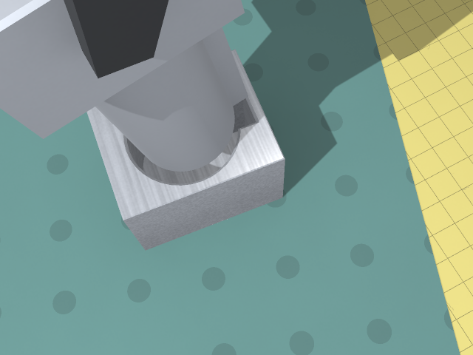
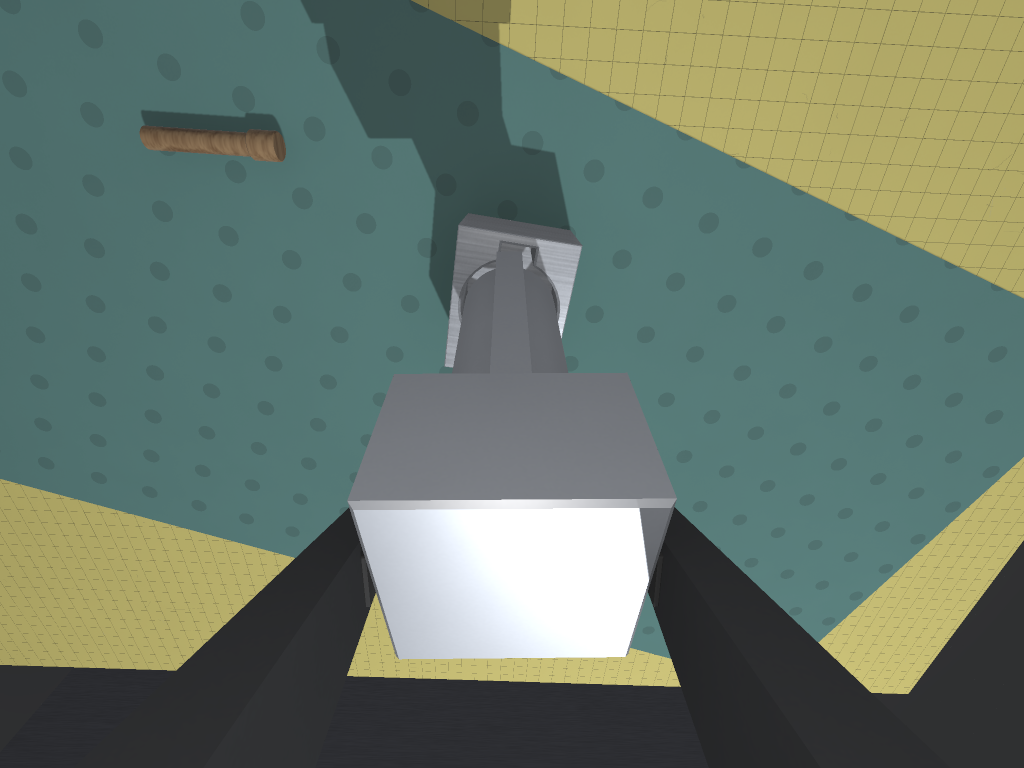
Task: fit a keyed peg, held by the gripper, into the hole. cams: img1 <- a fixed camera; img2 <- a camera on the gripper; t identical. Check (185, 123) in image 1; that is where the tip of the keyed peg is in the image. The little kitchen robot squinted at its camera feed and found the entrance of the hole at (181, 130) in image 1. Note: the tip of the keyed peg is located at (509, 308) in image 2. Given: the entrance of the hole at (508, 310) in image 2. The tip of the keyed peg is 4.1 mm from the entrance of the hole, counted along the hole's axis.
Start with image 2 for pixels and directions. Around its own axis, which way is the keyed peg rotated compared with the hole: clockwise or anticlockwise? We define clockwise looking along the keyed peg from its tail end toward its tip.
Anticlockwise
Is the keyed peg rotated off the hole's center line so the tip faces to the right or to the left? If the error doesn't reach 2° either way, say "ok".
ok
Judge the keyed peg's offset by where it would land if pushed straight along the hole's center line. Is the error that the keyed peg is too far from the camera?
No
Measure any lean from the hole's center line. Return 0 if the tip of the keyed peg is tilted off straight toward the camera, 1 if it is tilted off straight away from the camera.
0
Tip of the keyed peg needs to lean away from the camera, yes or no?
Yes
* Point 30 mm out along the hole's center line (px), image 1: (169, 90)
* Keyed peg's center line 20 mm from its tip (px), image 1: (170, 102)
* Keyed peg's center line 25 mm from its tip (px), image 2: (509, 338)
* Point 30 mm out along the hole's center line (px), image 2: (508, 335)
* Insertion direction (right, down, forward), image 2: [0.00, -0.45, 0.89]
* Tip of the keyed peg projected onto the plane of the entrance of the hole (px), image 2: (509, 305)
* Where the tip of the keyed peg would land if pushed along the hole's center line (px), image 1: (186, 128)
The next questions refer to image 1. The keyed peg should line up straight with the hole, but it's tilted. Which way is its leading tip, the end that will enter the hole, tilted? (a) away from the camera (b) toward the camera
a
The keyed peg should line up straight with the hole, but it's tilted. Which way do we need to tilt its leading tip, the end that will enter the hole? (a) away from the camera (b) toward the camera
b
